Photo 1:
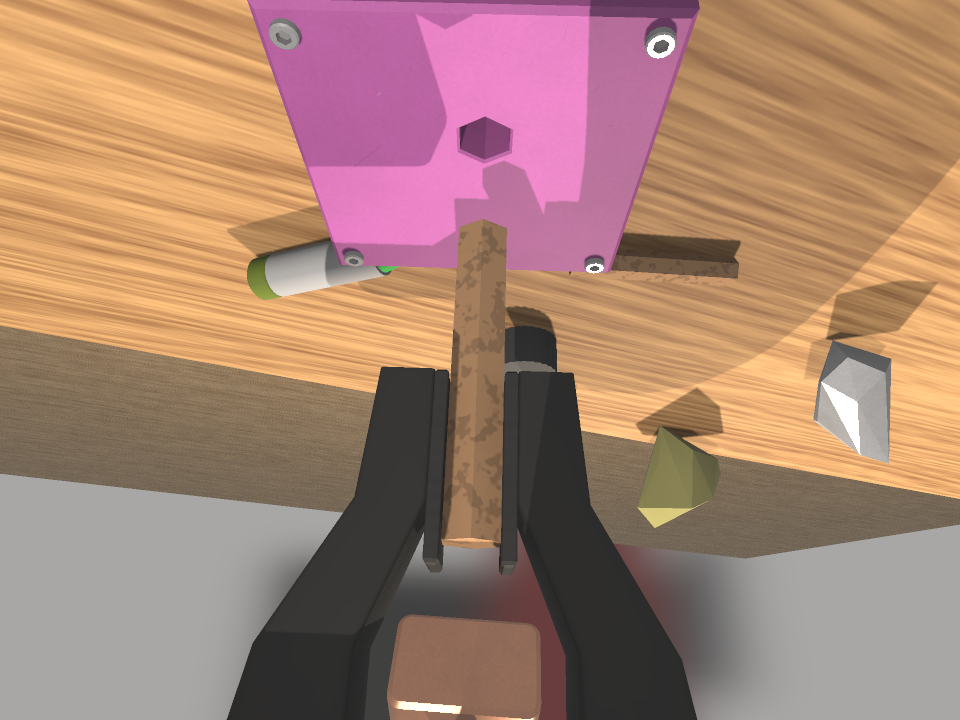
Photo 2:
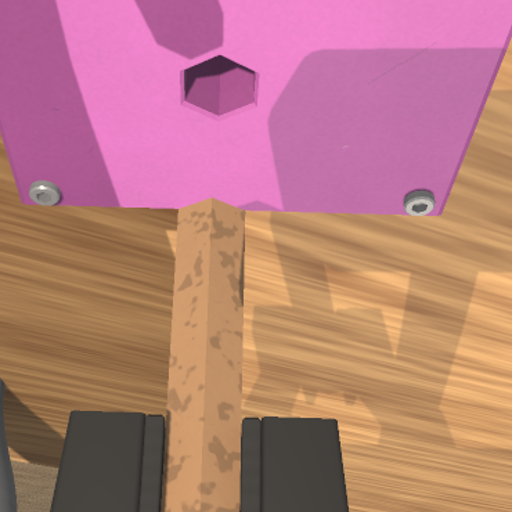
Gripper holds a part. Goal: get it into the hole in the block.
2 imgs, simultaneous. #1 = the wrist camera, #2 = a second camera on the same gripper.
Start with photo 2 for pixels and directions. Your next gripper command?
It's lined up and straight, so slide it straight in.
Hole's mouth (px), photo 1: [484, 141]
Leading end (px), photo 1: [482, 235]
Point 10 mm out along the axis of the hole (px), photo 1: [483, 176]
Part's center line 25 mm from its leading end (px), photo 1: [478, 346]
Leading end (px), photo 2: [211, 221]
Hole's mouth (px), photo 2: [219, 89]
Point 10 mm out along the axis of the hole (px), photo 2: [217, 139]
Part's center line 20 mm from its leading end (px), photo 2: [207, 343]
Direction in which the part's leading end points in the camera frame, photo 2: [0.04, -0.91, 0.42]
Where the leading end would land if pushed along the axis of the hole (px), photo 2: [216, 89]
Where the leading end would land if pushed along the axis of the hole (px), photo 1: [486, 141]
